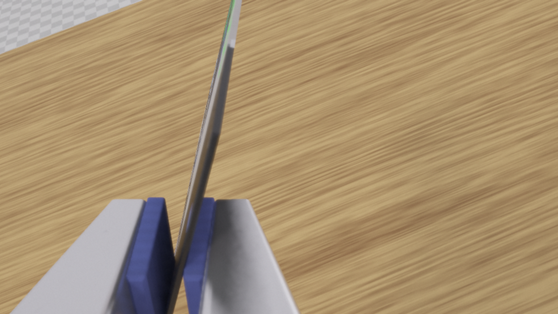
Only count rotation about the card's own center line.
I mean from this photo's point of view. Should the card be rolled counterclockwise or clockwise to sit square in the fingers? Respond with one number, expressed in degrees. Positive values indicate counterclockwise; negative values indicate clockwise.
16
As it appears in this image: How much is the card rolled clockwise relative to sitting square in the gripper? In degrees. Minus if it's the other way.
16
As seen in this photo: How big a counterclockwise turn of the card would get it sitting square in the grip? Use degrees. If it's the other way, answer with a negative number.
16
